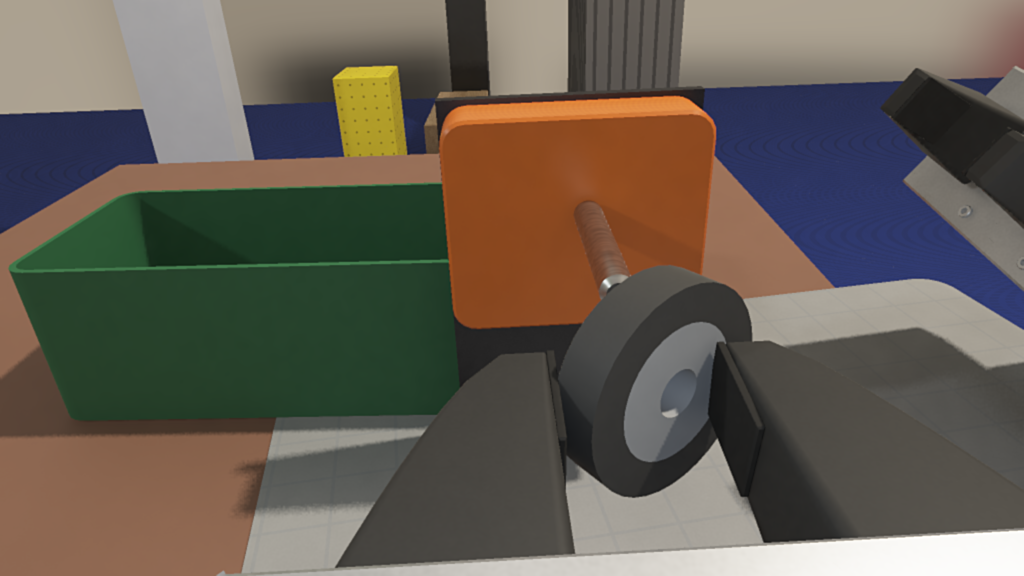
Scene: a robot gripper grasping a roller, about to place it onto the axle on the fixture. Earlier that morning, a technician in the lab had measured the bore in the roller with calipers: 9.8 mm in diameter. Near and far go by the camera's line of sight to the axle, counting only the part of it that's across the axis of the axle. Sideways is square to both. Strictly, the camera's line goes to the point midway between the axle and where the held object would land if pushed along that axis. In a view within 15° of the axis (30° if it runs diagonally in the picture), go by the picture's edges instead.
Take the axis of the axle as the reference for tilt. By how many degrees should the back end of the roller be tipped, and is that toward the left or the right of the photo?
33°, toward the left.
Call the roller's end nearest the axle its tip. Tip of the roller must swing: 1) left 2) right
2
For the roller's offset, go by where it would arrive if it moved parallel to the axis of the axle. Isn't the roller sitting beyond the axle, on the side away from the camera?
No
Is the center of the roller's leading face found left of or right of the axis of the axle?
Left
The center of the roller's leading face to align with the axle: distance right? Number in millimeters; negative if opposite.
2
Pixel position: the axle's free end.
(618,293)
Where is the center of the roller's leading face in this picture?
(636,369)
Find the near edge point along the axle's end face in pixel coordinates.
(614,283)
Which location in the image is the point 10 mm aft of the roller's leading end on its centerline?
(675,391)
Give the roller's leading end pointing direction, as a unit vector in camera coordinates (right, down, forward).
[-0.60, -0.33, 0.73]
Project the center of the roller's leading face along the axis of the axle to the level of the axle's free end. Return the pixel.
(607,290)
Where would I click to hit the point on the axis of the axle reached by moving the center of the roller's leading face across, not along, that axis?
(648,373)
